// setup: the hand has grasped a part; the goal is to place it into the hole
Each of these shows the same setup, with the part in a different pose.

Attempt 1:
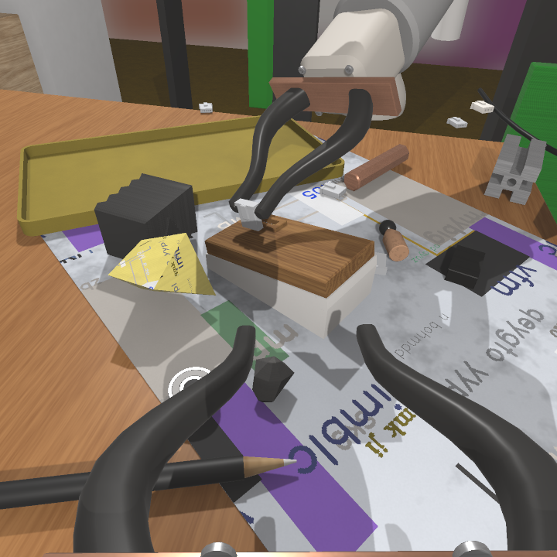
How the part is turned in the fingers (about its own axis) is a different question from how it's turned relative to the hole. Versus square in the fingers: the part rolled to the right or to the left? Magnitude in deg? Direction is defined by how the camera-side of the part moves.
0 degrees
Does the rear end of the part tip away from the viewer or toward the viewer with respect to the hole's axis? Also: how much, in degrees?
3 degrees toward
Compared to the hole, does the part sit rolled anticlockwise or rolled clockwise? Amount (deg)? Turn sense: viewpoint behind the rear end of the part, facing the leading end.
0 degrees
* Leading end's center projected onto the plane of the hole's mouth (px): (253, 230)
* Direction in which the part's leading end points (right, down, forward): [0.18, 0.79, 0.59]
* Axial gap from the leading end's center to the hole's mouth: 2 mm

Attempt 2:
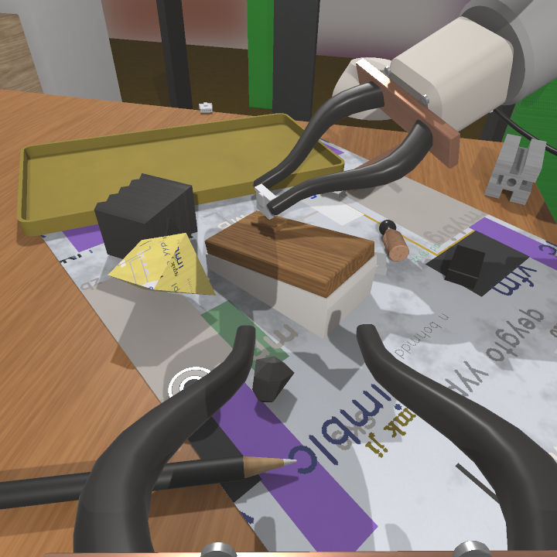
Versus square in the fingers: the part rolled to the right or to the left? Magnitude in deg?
12 degrees right
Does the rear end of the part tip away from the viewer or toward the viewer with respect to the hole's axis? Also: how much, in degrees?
19 degrees toward
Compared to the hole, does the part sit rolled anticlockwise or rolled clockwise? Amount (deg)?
12 degrees clockwise
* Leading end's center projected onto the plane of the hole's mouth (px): (266, 216)
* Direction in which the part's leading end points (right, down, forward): [-0.02, 0.62, 0.78]
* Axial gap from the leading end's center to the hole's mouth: 3 mm
